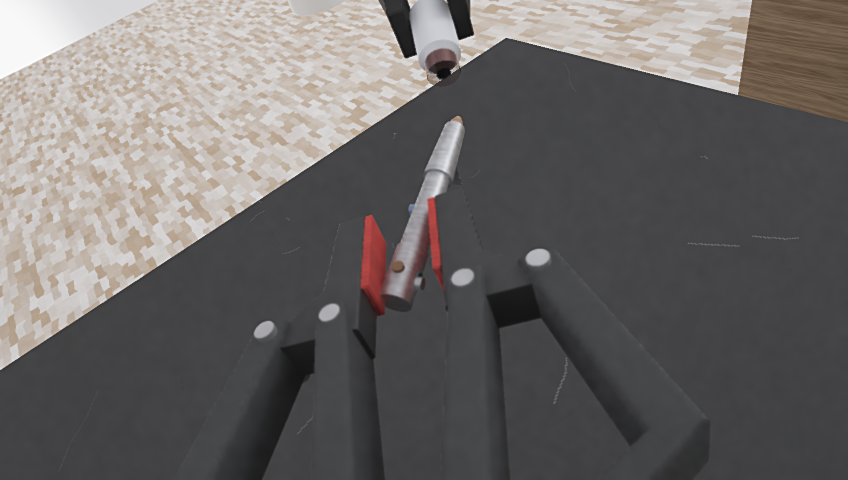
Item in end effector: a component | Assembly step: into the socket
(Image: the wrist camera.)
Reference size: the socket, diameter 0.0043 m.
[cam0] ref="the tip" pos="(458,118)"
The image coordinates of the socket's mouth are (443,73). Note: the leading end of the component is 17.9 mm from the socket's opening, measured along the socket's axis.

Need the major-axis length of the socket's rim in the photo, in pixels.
14 px

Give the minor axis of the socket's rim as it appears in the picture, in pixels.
10 px

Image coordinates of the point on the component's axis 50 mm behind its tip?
(410,256)

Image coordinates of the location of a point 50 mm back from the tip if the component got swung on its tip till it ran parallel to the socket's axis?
(494,267)

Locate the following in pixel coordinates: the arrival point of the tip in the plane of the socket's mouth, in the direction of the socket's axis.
(447,75)

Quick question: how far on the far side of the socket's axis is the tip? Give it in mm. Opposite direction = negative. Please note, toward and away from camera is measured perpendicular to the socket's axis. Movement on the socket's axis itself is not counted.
1

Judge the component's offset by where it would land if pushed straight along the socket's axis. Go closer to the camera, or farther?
Closer.

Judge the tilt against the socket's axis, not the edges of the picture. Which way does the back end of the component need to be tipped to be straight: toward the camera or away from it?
The back end needs to be tipped away from the camera.

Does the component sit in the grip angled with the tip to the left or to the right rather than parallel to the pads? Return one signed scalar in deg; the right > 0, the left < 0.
22
